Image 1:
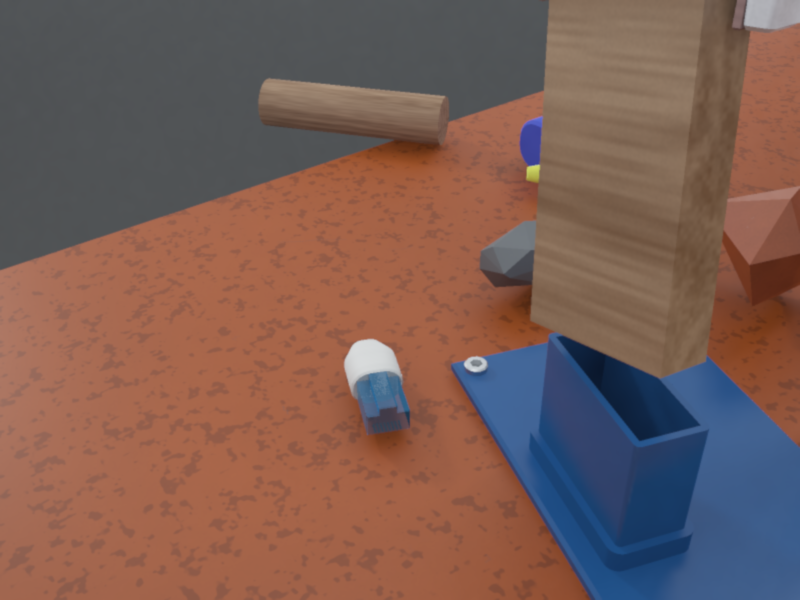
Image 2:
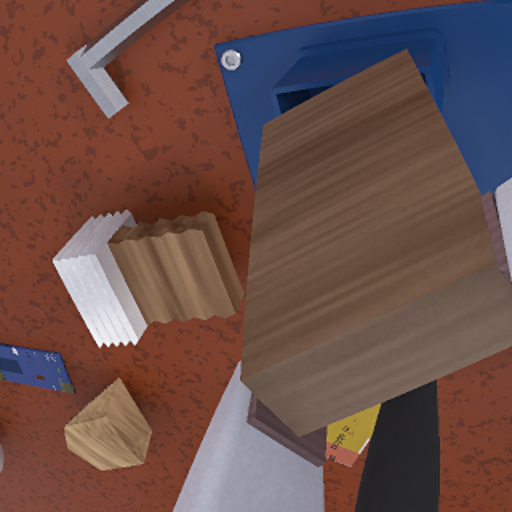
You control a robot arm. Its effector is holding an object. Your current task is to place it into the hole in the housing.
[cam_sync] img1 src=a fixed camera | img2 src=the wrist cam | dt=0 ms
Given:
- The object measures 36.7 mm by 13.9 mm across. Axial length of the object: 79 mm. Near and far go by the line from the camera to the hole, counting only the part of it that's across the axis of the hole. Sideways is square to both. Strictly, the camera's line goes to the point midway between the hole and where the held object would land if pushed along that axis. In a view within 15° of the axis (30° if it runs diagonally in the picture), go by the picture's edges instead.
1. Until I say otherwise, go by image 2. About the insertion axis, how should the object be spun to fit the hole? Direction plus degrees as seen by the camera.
CW 17°
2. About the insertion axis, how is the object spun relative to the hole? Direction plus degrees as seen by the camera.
CCW 17°
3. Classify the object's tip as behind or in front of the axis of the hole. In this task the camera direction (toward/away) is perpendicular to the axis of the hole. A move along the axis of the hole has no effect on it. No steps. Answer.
in front
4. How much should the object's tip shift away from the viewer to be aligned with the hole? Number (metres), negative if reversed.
0.0035
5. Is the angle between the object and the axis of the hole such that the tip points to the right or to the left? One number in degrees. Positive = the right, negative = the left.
-14
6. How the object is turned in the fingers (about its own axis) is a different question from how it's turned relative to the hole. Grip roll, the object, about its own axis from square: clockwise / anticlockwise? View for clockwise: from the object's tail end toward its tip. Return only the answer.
clockwise
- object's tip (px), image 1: [613, 340]
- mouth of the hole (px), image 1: [623, 378]
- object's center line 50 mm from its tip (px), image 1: [635, 102]
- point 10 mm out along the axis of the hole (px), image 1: [630, 342]
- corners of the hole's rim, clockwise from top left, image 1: [555, 336], [610, 325], [701, 425], [639, 441]
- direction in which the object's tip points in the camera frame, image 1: [0.00, 0.94, 0.35]
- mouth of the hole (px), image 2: [353, 110]
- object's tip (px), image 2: [347, 110]
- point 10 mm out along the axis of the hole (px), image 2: [346, 124]
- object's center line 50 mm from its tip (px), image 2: [369, 229]
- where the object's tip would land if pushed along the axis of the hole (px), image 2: [355, 96]
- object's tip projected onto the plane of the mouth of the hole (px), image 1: [607, 378]
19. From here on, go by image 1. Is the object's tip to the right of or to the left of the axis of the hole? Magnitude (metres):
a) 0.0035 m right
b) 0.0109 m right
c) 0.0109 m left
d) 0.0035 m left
d
